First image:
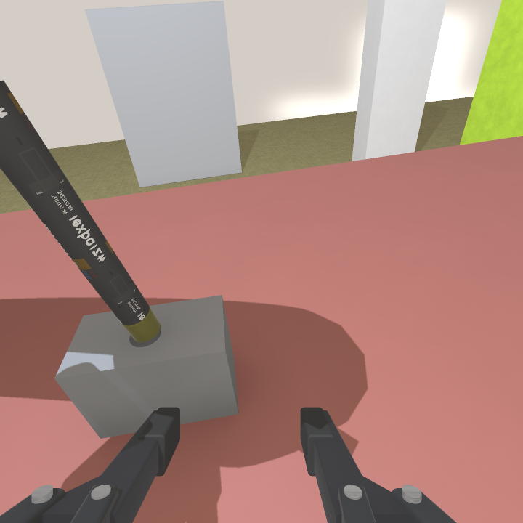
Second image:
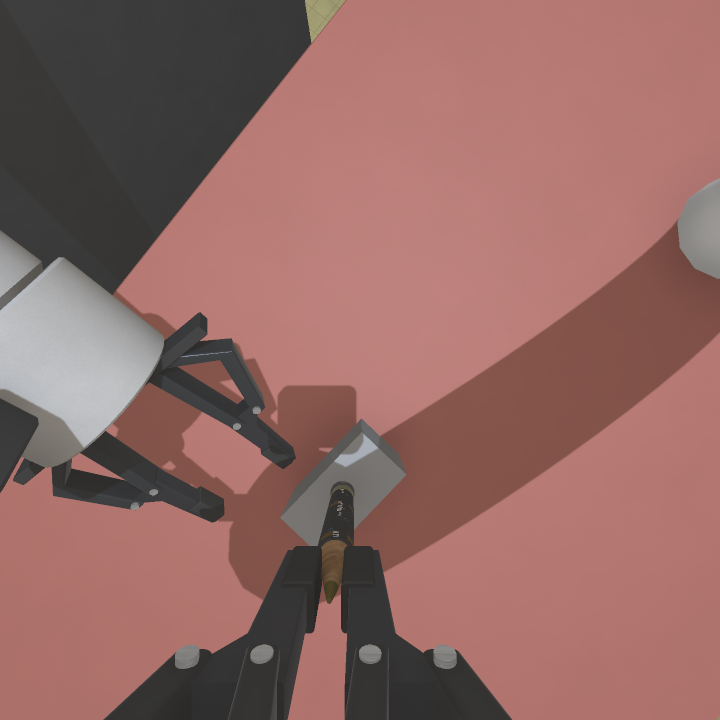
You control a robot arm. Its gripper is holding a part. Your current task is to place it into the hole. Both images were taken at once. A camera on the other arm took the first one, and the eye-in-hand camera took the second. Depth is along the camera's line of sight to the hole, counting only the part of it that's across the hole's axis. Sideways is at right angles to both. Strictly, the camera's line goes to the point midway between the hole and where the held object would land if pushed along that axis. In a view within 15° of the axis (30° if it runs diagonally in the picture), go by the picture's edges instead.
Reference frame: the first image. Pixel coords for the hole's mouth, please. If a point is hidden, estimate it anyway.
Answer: [145, 334]
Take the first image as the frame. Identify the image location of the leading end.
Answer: [147, 331]
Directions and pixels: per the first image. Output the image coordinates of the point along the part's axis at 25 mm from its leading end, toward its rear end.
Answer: [124, 298]
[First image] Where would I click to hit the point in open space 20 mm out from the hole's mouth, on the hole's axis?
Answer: [133, 305]
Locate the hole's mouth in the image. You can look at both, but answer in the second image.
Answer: [342, 492]
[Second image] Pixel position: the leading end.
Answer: [342, 496]
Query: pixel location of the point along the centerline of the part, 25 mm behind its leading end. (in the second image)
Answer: [341, 504]
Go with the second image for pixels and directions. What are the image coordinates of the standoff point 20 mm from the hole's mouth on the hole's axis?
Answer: [341, 504]
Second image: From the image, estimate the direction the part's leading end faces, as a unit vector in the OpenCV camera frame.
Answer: [-0.02, 0.14, 0.99]
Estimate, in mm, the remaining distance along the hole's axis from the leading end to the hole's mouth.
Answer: 1 mm
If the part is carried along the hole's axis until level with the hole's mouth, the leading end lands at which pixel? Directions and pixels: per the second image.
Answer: [342, 495]
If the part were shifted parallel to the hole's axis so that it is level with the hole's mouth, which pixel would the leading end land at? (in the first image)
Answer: [148, 332]
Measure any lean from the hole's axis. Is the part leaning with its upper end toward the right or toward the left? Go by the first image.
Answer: Its upper end is leaning toward the left.
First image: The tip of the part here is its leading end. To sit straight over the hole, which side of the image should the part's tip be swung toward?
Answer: Left
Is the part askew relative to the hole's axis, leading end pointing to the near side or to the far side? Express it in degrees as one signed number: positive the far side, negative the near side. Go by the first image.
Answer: 2
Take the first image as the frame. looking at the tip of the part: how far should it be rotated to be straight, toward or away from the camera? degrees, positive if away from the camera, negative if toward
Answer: -2°
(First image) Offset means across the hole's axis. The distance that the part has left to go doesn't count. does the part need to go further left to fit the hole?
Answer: yes
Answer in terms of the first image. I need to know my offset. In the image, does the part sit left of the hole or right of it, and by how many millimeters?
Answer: Right of it, 1 mm
